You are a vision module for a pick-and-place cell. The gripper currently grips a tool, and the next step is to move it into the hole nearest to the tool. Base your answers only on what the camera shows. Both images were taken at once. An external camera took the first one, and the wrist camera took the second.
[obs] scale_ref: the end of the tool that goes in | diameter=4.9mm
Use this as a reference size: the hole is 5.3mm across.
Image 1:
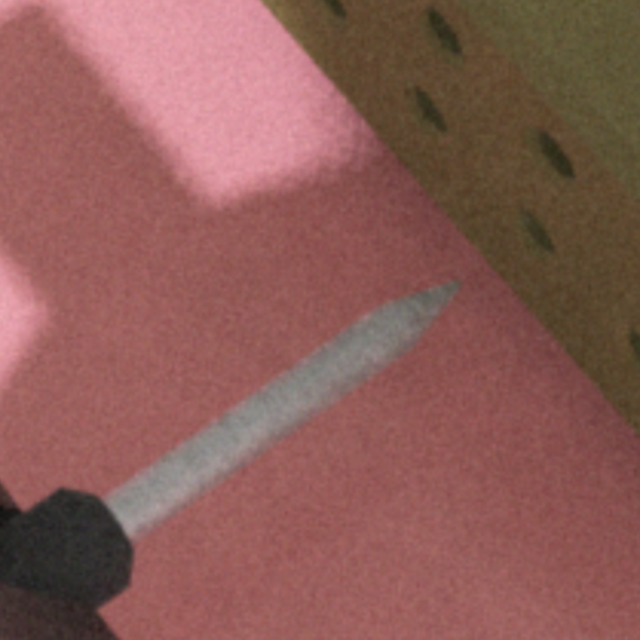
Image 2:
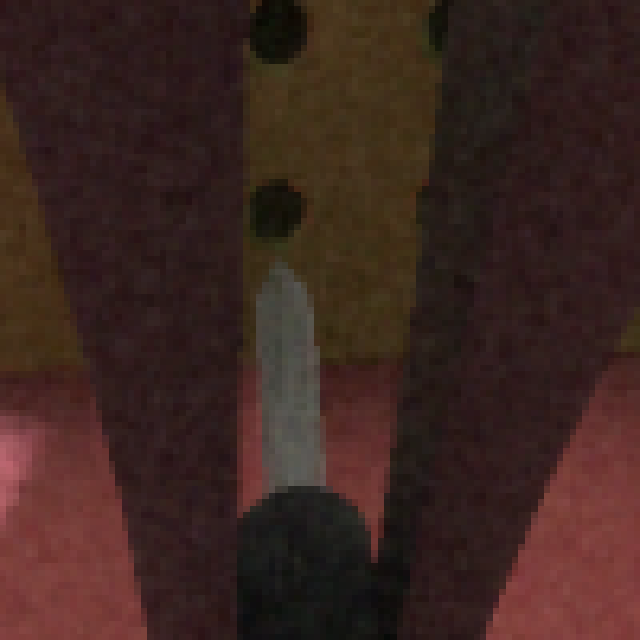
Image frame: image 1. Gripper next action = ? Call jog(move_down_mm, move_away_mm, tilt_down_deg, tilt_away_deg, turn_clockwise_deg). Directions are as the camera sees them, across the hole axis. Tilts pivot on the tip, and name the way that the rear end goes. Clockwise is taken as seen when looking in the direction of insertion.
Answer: jog(0.1, 0.2, 0, 0, 0)
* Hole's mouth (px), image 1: x=531, y=233
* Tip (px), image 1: x=459, y=282
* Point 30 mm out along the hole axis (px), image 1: x=268, y=417
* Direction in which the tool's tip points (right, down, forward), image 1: [0.81, -0.53, 0.25]
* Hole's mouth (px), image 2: x=275, y=216
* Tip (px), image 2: x=279, y=262
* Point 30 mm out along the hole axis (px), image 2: x=290, y=405
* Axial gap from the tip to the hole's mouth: 8.4 mm
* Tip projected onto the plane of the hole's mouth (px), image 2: x=276, y=214
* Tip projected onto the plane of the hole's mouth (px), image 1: x=531, y=232
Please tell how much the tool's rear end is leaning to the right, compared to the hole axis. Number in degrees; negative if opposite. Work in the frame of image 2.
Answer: -0.1
